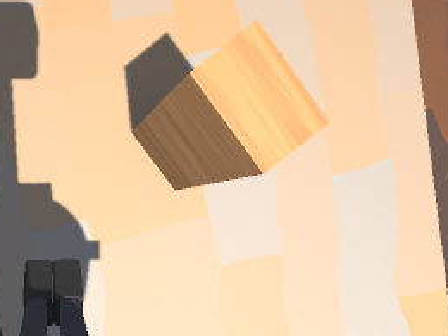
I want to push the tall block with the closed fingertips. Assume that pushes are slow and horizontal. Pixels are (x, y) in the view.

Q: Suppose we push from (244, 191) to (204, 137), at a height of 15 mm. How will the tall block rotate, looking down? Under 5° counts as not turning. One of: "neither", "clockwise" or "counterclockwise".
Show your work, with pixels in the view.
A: In the view, it goes mostly up.
The center of mass is at (204, 128). Projected to the push's height, it's at (179, 142).
The push's line passes right of the center of mass.
Pushing up, right of the center of mass, turns it counterclockwise.
Answer: counterclockwise
